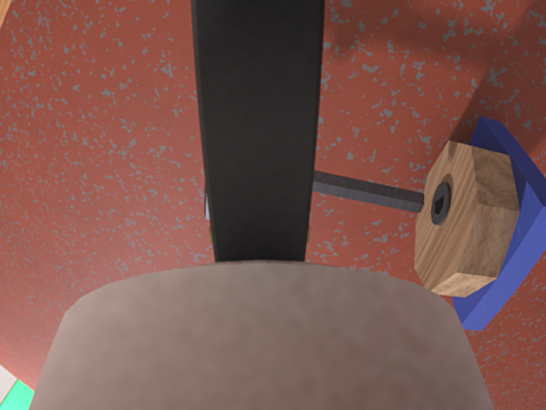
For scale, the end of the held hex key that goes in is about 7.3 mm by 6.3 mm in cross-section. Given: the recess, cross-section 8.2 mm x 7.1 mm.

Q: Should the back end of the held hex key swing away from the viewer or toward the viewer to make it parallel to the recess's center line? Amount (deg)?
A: 0°

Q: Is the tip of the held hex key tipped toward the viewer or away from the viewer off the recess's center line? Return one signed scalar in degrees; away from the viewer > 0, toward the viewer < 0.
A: 0

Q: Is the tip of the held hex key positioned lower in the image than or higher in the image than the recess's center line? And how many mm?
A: 1.0 mm lower

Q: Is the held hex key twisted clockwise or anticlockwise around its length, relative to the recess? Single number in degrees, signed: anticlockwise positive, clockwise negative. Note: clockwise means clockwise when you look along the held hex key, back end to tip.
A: 0
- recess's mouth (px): [439, 203]
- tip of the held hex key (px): [421, 203]
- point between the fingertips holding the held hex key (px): [259, 162]
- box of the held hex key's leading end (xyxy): [417, 194, 424, 211]
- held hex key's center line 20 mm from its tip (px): [362, 190]
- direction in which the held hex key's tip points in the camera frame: [0.97, 0.20, -0.16]

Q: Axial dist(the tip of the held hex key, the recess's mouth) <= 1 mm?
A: no
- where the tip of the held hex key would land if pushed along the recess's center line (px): [437, 206]
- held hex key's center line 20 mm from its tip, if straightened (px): [362, 191]
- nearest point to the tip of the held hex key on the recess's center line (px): [422, 200]
